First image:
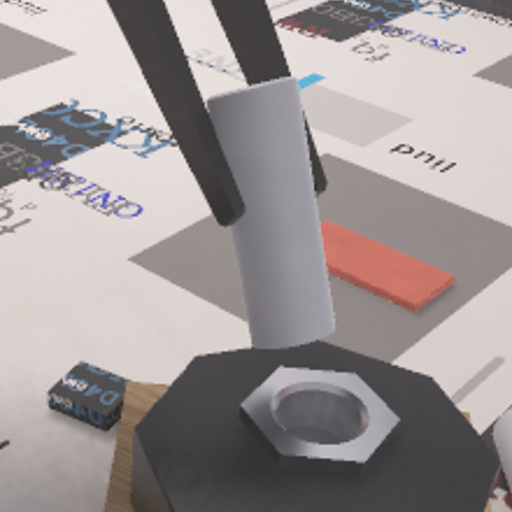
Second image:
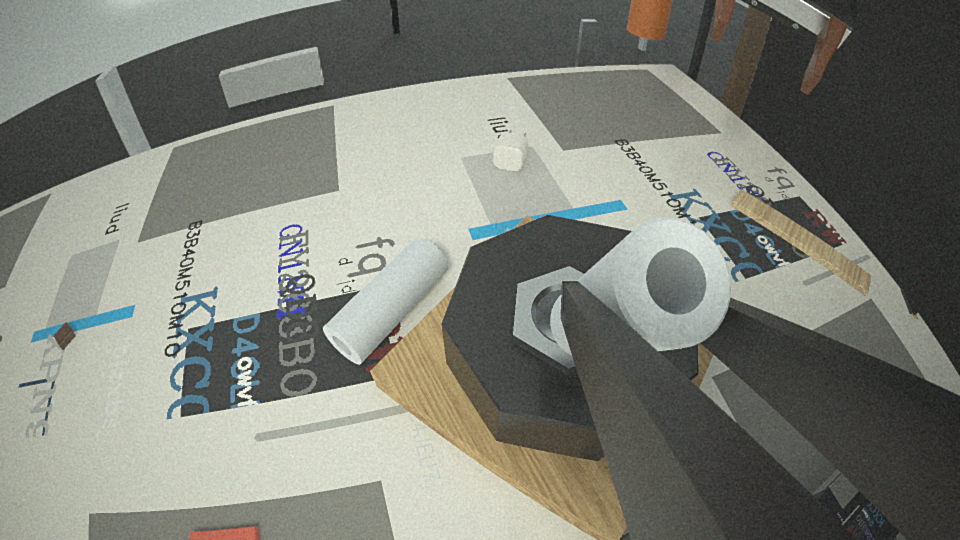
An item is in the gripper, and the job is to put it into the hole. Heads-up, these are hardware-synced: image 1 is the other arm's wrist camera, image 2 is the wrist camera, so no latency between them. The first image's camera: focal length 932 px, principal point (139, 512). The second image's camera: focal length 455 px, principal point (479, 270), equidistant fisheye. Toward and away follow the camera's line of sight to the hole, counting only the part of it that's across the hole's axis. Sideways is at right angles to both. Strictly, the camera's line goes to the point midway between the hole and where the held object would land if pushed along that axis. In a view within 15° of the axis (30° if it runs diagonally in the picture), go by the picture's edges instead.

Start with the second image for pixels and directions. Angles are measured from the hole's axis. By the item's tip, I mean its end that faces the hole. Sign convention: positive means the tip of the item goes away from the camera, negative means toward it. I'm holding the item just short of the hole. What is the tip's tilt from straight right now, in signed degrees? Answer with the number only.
26

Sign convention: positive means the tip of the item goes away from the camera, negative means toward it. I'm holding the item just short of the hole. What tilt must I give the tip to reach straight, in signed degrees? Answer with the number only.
-26

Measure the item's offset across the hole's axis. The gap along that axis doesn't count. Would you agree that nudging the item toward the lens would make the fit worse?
Yes

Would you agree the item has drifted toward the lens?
Yes
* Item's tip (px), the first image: (293, 336)
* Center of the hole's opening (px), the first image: (320, 411)
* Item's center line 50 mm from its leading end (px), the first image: (266, 181)
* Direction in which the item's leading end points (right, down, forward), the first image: [0.23, 0.91, 0.36]
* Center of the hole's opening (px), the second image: (569, 313)
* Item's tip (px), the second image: (587, 321)
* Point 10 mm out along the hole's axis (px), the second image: (573, 299)
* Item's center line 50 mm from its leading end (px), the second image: (633, 300)
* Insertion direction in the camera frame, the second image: [0.00, 0.65, 0.76]
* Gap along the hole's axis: 20 mm
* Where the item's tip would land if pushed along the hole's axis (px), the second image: (578, 349)
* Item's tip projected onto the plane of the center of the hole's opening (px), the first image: (284, 384)

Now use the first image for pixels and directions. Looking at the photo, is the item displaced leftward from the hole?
Yes

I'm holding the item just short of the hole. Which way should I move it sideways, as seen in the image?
Right.
